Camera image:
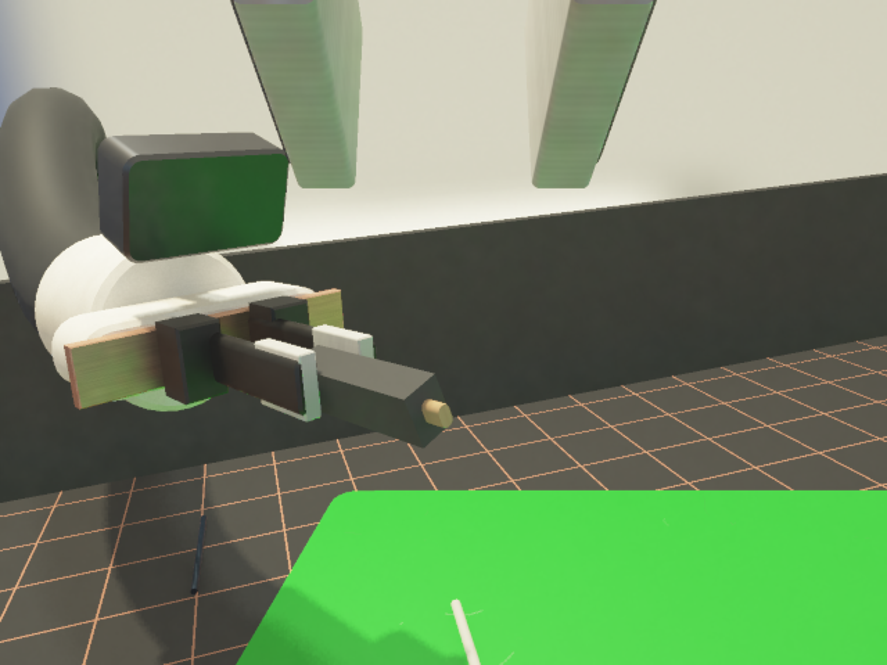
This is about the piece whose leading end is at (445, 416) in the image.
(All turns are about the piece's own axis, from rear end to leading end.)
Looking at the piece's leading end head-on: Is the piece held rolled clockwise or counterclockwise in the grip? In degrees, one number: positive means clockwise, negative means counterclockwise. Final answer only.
-20

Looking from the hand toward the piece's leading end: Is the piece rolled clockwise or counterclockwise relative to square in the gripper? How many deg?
Clockwise, 20°

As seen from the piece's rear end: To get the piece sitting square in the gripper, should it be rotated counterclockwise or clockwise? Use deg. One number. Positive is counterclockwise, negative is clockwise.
+20

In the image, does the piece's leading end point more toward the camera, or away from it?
Toward
